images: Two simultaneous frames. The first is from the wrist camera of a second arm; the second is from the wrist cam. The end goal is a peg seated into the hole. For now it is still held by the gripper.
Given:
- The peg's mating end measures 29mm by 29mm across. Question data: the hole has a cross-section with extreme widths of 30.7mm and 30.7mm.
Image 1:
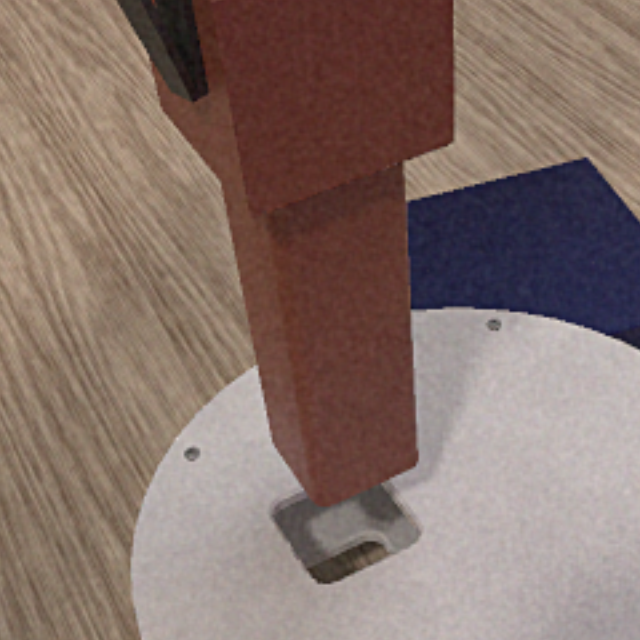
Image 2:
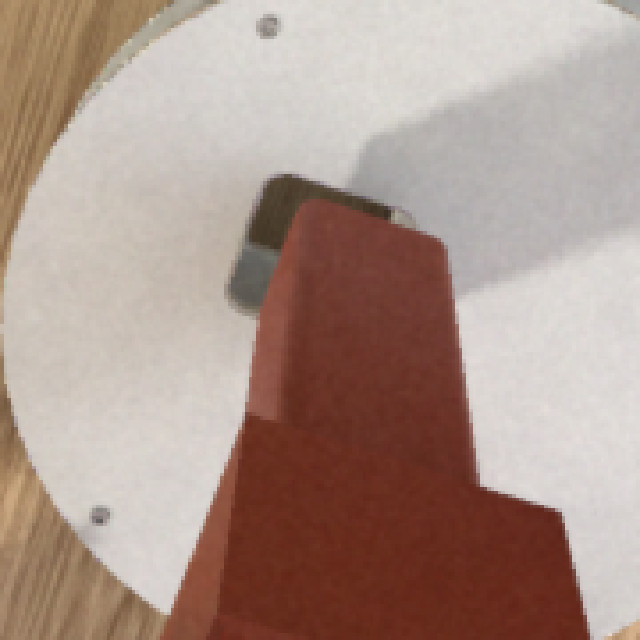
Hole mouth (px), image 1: [345, 520]
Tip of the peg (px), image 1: [344, 449]
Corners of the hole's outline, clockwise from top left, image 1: [265, 505], [368, 458], [426, 535], [319, 587]
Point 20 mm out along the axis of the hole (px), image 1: [338, 468]
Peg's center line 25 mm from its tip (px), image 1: [335, 376]
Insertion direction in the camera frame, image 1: [0.05, 0.63, 0.77]
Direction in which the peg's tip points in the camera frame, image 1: [0.05, 0.63, 0.77]
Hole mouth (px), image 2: [320, 262]
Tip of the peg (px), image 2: [352, 286]
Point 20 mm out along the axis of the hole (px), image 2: [317, 307]
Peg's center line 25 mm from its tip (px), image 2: [351, 350]
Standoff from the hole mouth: 18.9 mm
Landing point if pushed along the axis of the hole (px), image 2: [352, 244]
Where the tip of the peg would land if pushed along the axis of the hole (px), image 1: [350, 497]

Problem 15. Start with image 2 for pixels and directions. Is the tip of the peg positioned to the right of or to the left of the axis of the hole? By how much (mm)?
6.3 mm right

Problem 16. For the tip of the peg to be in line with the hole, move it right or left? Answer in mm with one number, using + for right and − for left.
-6.3

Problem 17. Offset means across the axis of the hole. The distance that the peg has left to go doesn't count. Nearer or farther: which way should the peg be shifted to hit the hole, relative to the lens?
Farther

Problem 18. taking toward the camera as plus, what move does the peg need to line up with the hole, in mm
-4.1 mm
